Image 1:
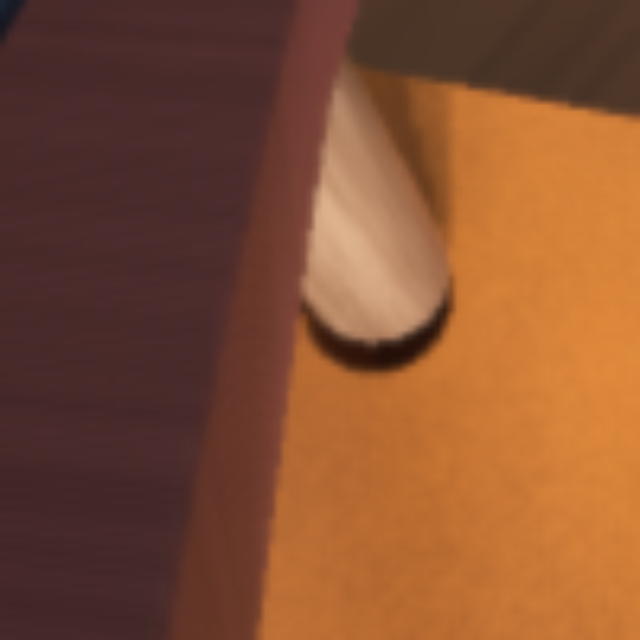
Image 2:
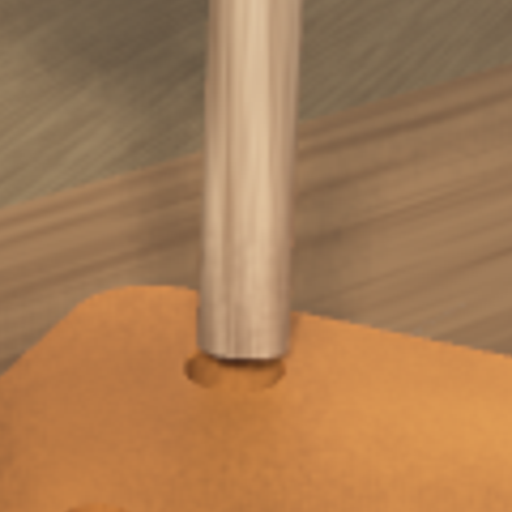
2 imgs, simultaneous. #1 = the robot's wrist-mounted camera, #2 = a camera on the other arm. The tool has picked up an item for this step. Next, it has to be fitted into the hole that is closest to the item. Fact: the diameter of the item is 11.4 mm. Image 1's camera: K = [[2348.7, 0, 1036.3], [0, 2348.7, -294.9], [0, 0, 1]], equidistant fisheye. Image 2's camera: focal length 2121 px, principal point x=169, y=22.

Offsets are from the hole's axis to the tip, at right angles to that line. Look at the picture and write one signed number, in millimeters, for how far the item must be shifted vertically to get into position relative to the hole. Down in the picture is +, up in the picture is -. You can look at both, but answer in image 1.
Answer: +1 mm
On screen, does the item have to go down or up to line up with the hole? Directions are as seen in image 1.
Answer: Down
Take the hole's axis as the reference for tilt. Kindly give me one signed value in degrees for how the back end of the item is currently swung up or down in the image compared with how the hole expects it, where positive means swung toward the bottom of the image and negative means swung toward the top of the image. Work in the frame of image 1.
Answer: -11°
